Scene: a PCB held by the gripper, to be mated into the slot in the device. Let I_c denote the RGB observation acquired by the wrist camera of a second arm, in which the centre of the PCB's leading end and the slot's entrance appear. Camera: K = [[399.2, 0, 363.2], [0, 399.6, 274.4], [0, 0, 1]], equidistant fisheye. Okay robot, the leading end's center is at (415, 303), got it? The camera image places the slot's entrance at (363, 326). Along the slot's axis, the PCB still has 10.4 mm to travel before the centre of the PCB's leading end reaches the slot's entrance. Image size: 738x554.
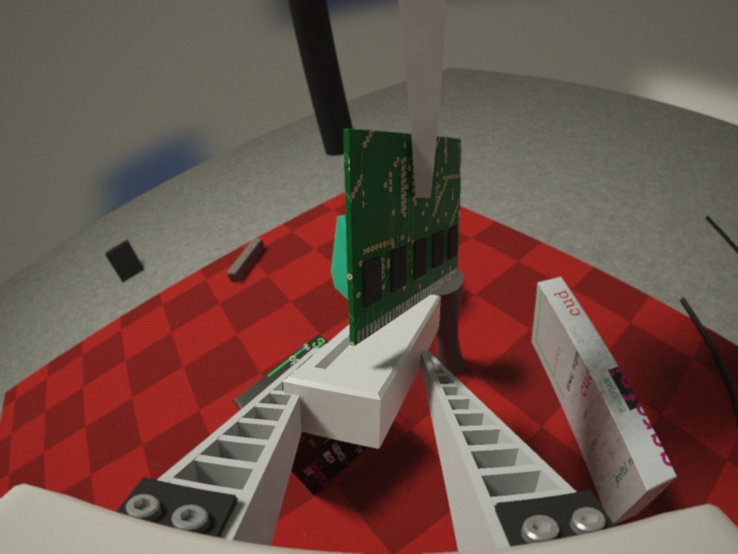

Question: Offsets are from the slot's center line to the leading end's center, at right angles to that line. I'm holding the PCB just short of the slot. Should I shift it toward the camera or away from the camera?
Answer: I should shift it away from the camera.

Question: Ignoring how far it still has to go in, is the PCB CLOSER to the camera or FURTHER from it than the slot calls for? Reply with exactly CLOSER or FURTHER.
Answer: CLOSER

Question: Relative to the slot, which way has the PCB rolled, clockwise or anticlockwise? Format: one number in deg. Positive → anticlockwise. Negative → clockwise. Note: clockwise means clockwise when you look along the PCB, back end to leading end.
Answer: -16

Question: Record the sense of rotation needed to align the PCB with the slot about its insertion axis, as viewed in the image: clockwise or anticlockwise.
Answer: anticlockwise

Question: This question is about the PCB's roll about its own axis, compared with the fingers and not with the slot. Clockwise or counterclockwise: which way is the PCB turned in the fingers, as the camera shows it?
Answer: clockwise

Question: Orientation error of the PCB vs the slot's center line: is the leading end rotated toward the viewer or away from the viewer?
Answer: Away

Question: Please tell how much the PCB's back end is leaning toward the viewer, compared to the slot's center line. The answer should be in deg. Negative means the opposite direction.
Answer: 5

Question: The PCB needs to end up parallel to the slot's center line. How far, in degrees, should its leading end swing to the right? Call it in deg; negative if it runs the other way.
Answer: -1
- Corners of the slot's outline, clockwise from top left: (314, 366), (386, 300), (393, 300), (325, 368)
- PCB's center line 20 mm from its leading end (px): (416, 245)
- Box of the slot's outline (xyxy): [314, 300, 393, 368]
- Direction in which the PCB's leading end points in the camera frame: [0.02, 0.95, 0.30]
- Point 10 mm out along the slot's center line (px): (363, 299)
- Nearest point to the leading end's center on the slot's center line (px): (363, 298)
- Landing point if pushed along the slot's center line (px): (414, 332)
